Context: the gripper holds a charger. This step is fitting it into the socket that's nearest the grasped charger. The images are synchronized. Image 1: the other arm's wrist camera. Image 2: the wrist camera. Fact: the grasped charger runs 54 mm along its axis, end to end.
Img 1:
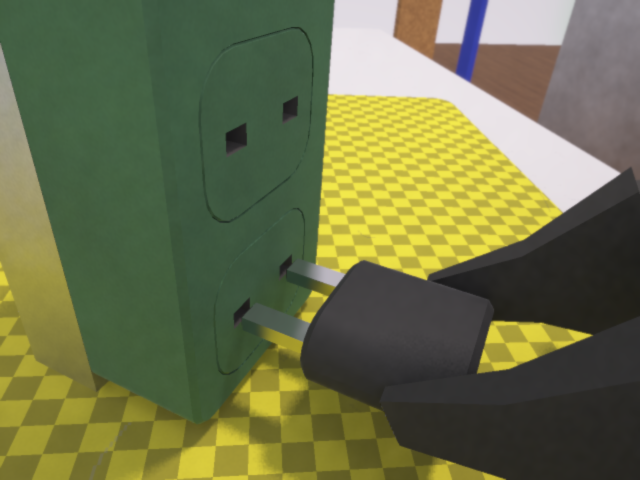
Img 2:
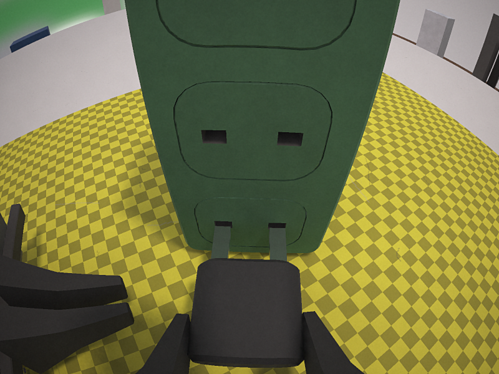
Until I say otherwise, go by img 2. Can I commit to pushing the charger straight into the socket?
Yes. It's lined up and straight, so guide it straight in.
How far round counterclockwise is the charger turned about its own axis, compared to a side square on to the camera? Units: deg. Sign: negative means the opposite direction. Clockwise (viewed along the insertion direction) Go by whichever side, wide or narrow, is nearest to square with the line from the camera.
0
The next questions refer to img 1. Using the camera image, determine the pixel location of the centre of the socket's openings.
(265, 288)
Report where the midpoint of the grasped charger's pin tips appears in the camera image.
(270, 290)
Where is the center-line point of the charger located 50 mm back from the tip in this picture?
(460, 360)
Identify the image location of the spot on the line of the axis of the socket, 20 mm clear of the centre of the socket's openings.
(334, 313)
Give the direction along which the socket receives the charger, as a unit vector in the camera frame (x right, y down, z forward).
[-0.90, -0.28, 0.33]
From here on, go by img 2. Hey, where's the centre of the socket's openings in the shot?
(250, 225)
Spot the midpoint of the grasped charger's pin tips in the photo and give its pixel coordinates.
(250, 229)
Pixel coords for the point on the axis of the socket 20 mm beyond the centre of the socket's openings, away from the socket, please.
(248, 270)
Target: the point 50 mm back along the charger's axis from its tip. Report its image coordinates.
(245, 355)
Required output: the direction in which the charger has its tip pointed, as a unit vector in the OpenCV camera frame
[0.02, -0.74, 0.67]
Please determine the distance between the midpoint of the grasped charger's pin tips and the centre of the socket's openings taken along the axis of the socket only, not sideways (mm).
1.6 mm
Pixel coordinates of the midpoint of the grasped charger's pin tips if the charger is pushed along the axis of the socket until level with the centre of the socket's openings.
(250, 225)
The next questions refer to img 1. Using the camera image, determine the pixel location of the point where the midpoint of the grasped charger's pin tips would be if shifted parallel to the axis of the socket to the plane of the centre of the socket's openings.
(265, 288)
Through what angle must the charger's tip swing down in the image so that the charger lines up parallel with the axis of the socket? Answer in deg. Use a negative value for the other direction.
0
